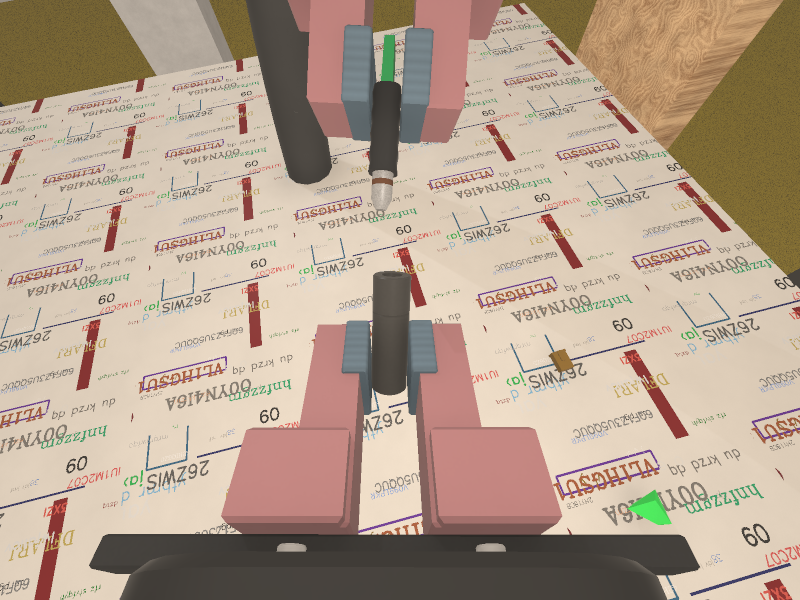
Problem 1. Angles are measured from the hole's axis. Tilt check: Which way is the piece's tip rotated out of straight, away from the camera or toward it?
The tip is rotated 12° toward the camera.
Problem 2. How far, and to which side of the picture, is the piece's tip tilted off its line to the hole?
2° to the left
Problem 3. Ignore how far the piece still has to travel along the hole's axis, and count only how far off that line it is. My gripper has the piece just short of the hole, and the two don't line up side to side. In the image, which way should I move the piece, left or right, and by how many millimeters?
Right, 4 mm
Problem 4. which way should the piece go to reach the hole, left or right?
right
